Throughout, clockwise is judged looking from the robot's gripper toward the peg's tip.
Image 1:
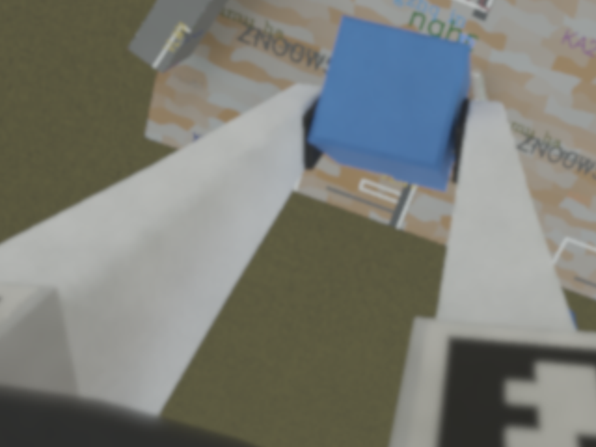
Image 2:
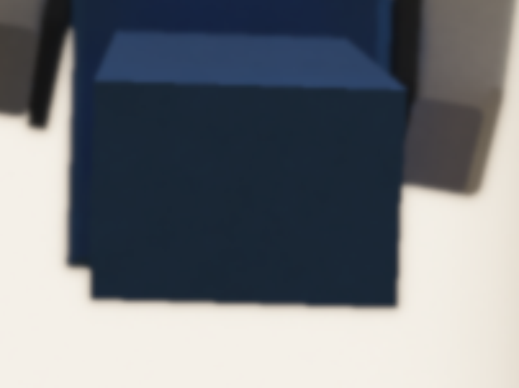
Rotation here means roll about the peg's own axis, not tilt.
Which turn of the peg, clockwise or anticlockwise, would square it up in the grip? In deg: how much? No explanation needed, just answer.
anticlockwise, 8°

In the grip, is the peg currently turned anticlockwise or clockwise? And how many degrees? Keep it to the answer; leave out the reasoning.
clockwise, 8°
